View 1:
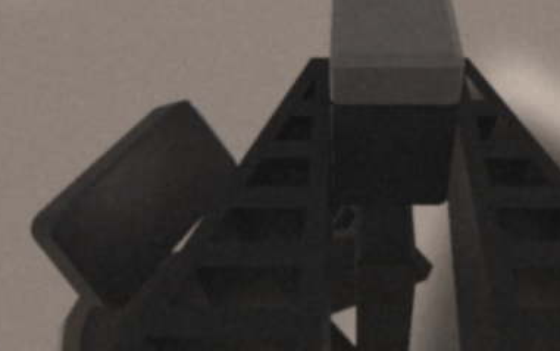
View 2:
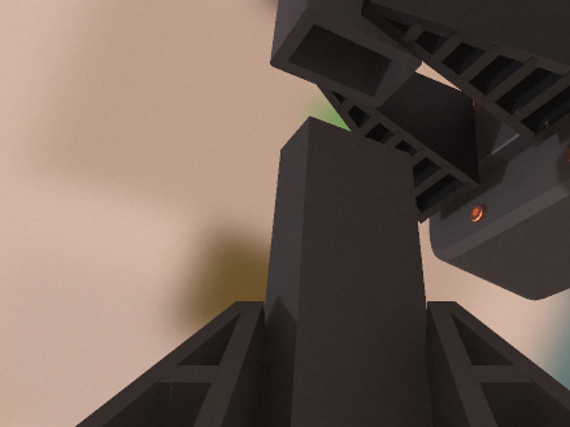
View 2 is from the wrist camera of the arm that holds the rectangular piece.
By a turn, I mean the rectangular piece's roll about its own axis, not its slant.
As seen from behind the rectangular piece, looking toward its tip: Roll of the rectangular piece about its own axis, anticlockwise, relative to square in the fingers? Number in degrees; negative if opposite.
-31
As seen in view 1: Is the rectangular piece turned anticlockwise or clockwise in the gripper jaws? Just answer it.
anticlockwise
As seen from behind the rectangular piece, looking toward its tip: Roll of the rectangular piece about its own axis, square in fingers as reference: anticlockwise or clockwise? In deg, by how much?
31° clockwise
